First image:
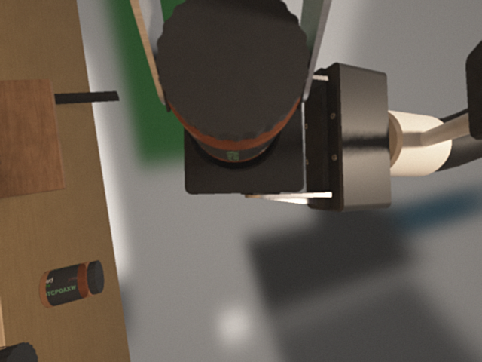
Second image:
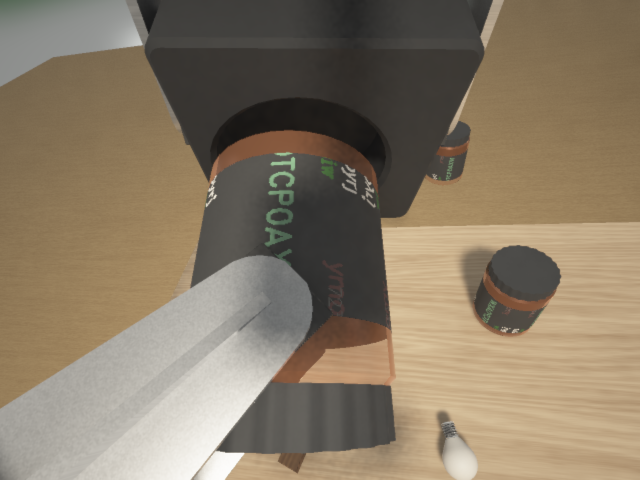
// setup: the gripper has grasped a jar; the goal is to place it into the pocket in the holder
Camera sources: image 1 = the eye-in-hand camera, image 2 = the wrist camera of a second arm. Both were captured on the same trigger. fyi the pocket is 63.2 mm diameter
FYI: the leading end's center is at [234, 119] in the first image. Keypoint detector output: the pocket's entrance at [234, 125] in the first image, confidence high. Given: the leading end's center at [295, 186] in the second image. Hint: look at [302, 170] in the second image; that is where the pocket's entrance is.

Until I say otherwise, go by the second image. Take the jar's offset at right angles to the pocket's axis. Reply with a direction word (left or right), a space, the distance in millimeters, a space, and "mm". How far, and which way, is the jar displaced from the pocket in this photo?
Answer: left 2.4 mm

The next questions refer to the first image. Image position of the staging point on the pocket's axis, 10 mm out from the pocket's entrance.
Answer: [234, 121]

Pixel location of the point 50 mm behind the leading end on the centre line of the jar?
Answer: [233, 90]

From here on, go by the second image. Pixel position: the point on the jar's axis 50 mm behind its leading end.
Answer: [290, 321]

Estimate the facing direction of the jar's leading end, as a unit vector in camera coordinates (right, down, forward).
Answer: [0.00, -0.90, 0.44]

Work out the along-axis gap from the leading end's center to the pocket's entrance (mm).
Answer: 7.0 mm

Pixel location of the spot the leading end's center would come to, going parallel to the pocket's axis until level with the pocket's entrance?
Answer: [296, 171]

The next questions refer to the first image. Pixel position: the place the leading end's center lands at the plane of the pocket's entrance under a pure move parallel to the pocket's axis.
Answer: [234, 122]
